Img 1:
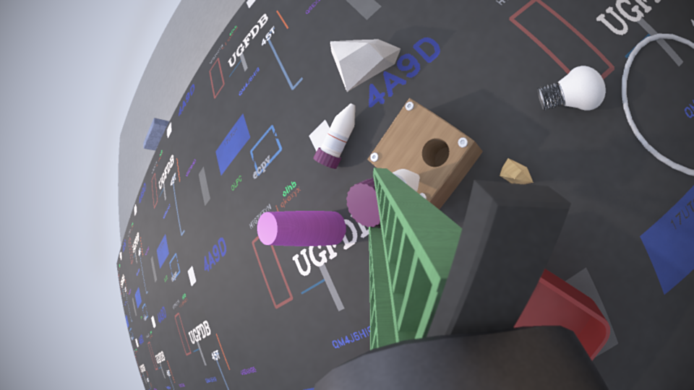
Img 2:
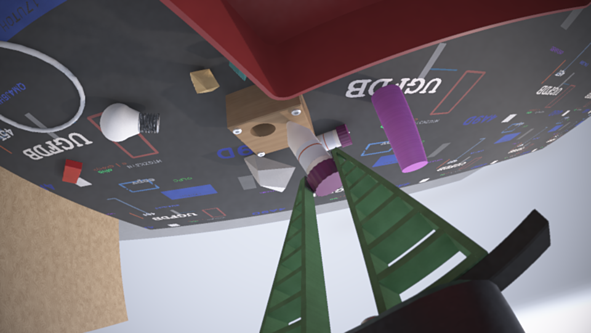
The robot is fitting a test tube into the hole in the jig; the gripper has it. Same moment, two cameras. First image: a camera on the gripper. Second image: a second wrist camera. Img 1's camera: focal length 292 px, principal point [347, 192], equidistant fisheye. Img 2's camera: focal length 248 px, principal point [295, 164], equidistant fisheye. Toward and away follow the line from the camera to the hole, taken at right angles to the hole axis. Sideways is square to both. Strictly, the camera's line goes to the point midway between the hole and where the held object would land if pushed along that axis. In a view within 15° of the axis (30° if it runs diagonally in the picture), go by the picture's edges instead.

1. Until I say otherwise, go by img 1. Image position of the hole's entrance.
[435, 152]
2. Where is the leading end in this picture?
[416, 177]
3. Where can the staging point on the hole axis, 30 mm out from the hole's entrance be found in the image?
[418, 142]
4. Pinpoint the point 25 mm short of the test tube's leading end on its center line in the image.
[399, 186]
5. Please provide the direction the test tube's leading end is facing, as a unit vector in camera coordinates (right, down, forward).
[0.63, -0.28, 0.72]
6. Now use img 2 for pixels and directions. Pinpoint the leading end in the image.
[289, 123]
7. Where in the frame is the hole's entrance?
[262, 130]
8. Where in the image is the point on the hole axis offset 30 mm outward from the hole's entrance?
[268, 165]
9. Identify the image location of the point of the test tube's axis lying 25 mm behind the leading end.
[304, 144]
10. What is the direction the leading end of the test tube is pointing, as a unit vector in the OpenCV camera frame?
[-0.45, -0.71, 0.54]
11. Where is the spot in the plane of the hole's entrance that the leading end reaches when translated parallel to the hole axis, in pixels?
[289, 122]
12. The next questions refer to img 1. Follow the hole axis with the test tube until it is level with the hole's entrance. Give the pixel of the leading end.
[417, 177]
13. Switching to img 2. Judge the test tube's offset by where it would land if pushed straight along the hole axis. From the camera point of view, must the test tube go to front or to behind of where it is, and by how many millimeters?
To behind, 4.9 mm
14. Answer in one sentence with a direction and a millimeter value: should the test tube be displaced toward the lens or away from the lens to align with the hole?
It should be displaced 4.9 mm away from the lens.
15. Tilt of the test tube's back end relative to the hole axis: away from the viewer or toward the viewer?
Toward
